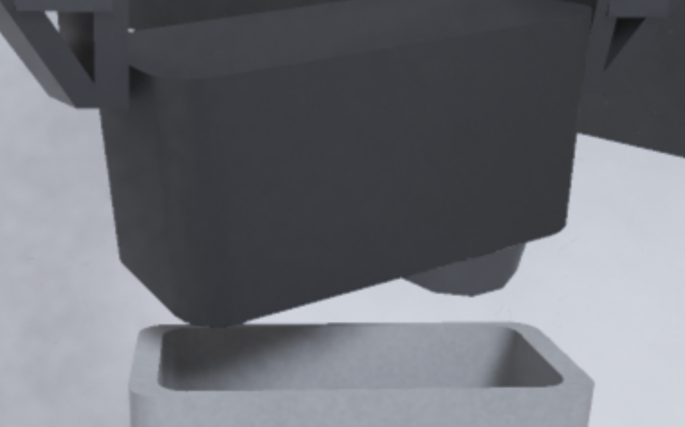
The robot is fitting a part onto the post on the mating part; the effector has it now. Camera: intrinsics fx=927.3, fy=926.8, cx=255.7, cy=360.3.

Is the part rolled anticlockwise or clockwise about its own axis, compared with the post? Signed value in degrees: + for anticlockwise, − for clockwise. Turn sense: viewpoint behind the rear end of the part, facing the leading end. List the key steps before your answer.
Across its leading end, its midline runs from (146, 290) to (512, 196)
Matched to the post, that would run from (132, 255) to (555, 224)
So it's rolled about 24° anticlockwise
=> 24

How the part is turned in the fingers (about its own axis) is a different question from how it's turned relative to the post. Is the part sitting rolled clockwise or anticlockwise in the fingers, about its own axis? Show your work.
Across its leading end, its midline runs from (146, 290) to (512, 196)
Square in the fingers, that would run from (140, 283) to (523, 202)
So it's rolled about 5° anticlockwise
=> anticlockwise

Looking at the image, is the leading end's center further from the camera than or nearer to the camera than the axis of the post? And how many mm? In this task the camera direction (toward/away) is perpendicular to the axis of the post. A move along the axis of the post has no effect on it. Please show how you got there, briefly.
Leading end at (345, 239), post at (351, 355)
Gap along the axis ≈ 9.1 mm
Pushed straight on, it lands at (341, 313)
Its miss has a component of 40.9 px further from the camera
Scale that way ≈ 2.83 px/mm
Offset = 40.9 / 2.83 = 14.5 mm
=> 14.5 mm further

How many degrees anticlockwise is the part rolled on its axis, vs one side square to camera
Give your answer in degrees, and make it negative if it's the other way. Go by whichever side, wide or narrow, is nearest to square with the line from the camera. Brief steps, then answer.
Across its leading end, its midline runs from (146, 290) to (512, 196)
Square to the camera, that would run from (135, 243) to (563, 235)
So it's rolled about 32° anticlockwise
=> 32

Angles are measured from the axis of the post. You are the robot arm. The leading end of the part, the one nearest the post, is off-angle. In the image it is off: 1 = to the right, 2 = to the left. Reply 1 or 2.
1

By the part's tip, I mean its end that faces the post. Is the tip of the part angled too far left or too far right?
Too far right

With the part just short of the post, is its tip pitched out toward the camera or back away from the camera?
Back away from the camera

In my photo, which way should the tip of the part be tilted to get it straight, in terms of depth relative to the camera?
Toward the camera

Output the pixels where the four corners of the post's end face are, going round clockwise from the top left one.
(139, 324), (531, 321), (605, 391), (125, 397)

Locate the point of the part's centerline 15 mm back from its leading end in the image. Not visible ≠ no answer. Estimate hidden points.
(344, 112)

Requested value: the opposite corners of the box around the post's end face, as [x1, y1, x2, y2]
[125, 321, 605, 397]

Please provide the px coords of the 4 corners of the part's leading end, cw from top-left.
(107, 251), (450, 170), (585, 227), (194, 338)

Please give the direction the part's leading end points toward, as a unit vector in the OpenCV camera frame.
[0.05, 0.87, 0.50]
